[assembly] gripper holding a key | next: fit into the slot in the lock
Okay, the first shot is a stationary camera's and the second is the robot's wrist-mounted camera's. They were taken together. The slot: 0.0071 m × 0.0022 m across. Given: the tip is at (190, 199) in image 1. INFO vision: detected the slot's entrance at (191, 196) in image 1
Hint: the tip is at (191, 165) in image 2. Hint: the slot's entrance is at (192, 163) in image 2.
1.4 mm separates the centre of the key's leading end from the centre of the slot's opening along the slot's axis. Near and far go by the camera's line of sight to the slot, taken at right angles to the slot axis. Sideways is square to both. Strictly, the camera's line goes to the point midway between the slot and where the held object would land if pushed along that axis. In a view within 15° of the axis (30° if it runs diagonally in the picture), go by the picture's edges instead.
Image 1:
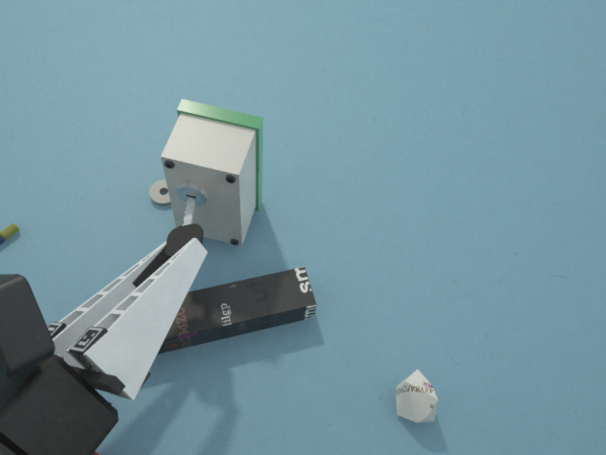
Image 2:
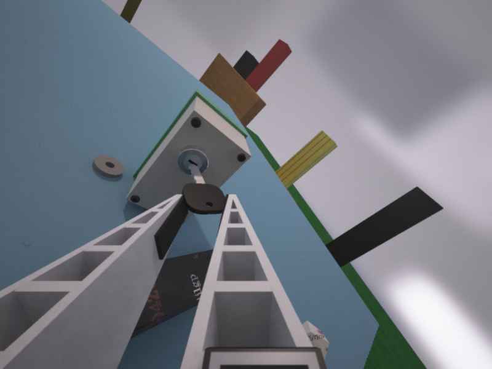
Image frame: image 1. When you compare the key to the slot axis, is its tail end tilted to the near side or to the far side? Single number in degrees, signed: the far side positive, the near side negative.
-12.0
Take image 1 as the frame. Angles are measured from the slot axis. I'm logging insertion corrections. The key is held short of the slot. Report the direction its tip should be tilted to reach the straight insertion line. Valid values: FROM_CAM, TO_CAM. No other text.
TO_CAM
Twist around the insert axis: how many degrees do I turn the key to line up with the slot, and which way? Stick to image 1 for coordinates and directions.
22.1°, clockwise
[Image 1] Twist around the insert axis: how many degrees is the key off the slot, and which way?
22.1°, counterclockwise
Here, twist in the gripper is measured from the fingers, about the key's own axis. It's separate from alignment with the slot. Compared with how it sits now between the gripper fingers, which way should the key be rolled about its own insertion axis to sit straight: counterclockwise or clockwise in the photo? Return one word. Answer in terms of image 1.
counterclockwise
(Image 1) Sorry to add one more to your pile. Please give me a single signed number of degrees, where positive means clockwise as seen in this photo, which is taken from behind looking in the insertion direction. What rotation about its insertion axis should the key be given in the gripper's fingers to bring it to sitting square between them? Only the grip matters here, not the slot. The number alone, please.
-22.9
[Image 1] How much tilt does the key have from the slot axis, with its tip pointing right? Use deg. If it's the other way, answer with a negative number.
-10.2
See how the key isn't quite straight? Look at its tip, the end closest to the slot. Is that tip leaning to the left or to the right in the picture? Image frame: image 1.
Left
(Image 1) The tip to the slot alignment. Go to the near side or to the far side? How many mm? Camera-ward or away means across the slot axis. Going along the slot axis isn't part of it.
Near side, 1.3 mm
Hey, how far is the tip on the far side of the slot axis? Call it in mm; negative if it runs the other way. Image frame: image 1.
1.3
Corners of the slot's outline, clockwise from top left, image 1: (186, 194), (196, 196), (196, 198), (186, 196)
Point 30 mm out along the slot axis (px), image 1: (176, 233)
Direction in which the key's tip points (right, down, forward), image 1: [0.00, -0.77, 0.63]
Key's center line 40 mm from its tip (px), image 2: (207, 202)
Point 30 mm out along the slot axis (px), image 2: (189, 188)
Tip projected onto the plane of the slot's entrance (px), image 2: (191, 164)
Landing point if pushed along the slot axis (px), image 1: (191, 197)
